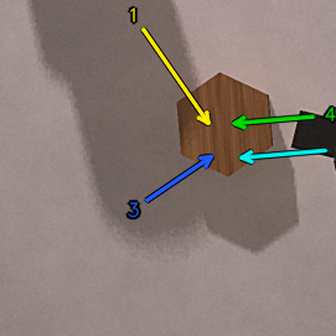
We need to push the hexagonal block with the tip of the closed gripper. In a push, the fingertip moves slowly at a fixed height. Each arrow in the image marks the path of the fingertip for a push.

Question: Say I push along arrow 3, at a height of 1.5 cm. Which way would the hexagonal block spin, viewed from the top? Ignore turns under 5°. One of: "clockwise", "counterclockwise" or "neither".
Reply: counterclockwise
